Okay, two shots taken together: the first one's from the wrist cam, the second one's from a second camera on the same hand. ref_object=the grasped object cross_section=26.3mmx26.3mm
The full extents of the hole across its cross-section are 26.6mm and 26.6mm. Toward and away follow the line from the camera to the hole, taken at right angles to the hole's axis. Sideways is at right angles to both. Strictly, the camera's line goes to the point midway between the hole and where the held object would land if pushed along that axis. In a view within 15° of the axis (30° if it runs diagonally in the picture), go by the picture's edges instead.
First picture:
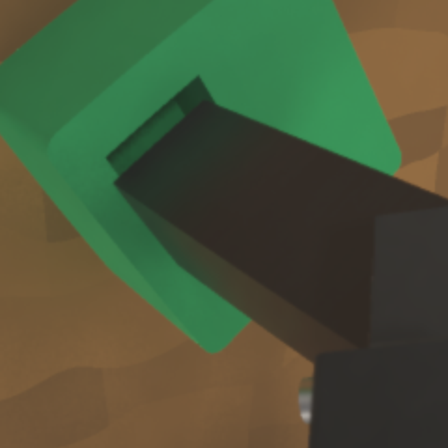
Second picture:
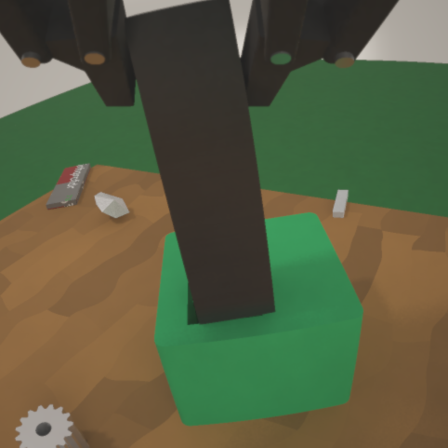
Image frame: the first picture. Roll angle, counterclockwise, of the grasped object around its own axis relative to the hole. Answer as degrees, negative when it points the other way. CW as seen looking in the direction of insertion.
+1
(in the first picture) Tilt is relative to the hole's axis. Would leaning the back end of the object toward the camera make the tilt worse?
Yes
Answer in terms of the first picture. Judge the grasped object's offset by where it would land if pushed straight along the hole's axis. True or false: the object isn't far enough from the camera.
False
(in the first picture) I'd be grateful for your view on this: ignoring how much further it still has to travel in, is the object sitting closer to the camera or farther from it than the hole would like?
farther
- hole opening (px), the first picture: (182, 160)
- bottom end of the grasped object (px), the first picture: (189, 184)
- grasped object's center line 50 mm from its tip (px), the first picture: (333, 266)
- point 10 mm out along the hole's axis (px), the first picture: (206, 173)
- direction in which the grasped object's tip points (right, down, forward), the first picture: [-0.67, -0.30, 0.68]
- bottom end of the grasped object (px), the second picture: (234, 293)
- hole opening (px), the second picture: (222, 296)
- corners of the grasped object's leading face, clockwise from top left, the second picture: (198, 277), (264, 266), (275, 312), (199, 324)
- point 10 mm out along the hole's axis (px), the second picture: (219, 275)
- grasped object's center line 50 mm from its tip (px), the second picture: (210, 170)
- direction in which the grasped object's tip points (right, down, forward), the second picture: [0.20, 0.89, 0.42]
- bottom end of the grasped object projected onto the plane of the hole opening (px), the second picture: (234, 298)
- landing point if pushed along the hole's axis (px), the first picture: (184, 181)
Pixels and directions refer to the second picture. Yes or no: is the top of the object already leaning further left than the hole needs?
yes
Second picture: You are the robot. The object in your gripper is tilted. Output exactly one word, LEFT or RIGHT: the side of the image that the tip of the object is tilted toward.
RIGHT
